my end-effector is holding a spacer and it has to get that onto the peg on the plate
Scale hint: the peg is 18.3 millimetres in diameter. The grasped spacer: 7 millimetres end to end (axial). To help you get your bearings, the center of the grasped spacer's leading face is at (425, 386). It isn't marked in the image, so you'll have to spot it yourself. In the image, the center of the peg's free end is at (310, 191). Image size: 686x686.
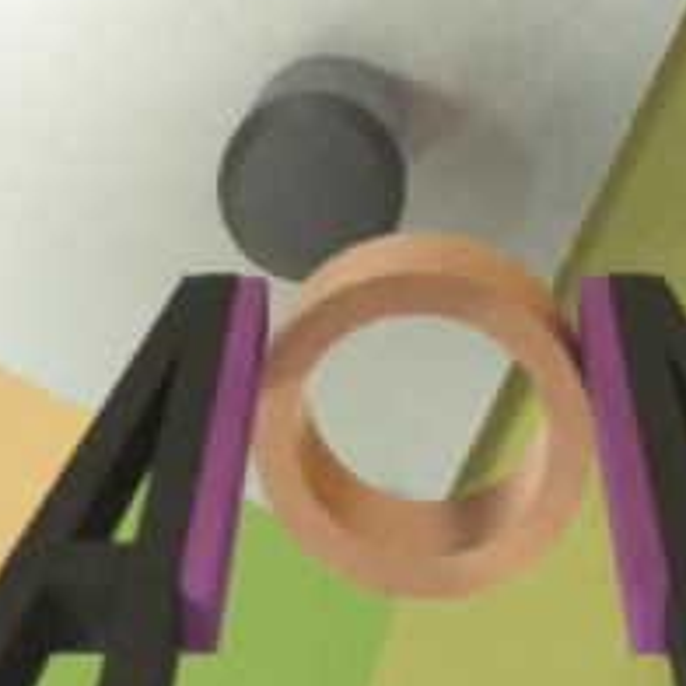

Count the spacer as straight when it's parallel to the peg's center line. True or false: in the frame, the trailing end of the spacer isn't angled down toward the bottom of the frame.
False
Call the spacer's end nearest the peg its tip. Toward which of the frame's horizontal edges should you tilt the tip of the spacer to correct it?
Toward the bottom edge
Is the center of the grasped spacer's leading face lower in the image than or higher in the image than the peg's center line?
lower
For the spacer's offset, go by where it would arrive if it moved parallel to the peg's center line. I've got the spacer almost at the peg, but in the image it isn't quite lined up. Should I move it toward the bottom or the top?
top
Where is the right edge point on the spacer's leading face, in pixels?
(587, 392)
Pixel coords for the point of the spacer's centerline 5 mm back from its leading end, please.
(421, 422)
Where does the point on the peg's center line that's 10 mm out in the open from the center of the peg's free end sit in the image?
(303, 217)
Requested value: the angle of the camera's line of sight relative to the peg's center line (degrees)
13
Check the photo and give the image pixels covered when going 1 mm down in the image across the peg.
10.8
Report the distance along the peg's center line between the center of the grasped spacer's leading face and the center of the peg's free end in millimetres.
Can't tell exactly when looking along the axis: roughly 18 to 34 mm. A side view would help.
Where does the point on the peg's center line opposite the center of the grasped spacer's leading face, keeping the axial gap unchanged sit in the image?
(292, 261)
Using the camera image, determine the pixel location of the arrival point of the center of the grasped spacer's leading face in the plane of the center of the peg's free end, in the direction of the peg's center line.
(421, 294)
